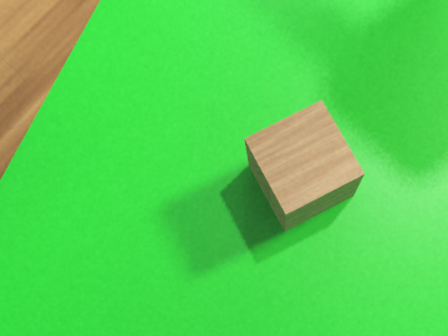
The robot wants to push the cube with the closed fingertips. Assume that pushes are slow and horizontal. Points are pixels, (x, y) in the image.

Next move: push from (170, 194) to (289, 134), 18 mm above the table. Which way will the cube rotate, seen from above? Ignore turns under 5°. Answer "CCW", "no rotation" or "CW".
CW
